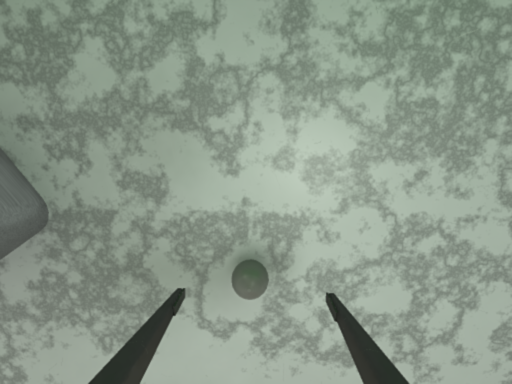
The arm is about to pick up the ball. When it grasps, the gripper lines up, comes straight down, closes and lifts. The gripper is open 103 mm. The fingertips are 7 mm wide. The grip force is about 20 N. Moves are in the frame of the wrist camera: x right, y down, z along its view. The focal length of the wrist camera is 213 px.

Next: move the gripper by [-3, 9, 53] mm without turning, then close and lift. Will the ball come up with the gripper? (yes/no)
yes

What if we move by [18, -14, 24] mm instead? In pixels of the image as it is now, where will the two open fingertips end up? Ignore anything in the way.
[215, 262] and [337, 266]

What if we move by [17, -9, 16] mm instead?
[213, 271] and [340, 275]
